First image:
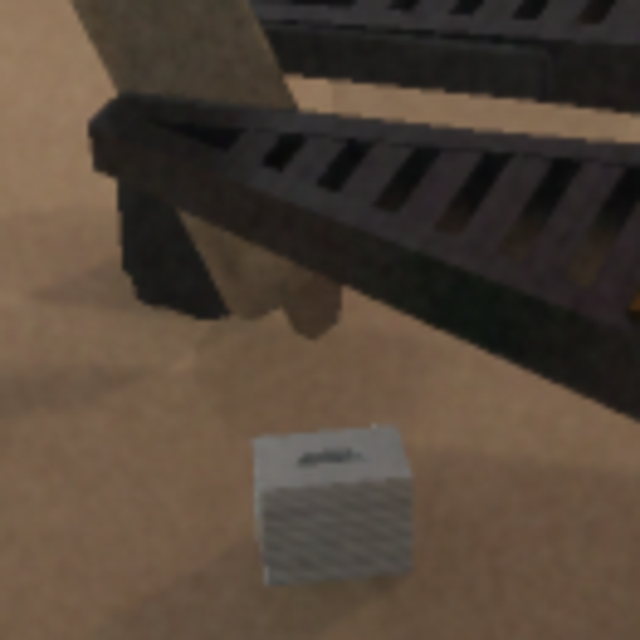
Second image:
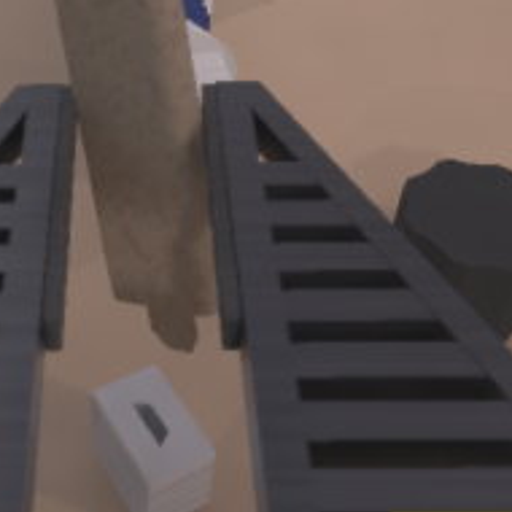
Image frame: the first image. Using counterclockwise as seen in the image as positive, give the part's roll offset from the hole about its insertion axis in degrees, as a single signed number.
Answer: 30.0
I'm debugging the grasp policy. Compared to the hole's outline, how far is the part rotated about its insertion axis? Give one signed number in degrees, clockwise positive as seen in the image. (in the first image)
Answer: -30.0°
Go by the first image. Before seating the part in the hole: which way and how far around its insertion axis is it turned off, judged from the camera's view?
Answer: counterclockwise 30.0°
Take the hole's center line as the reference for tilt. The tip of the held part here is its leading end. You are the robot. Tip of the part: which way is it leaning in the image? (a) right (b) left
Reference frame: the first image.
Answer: a
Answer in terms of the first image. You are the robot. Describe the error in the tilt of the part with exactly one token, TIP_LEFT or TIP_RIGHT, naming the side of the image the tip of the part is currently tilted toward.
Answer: TIP_RIGHT
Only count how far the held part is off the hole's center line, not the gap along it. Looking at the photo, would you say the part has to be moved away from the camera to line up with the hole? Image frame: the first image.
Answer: No
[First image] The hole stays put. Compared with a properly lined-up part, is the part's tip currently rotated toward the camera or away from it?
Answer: The tip is rotated 4.6° away from the camera.
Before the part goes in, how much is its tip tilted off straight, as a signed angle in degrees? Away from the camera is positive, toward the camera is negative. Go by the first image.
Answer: +4.6°
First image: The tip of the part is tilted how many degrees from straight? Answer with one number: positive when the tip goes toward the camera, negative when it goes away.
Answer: -4.6°
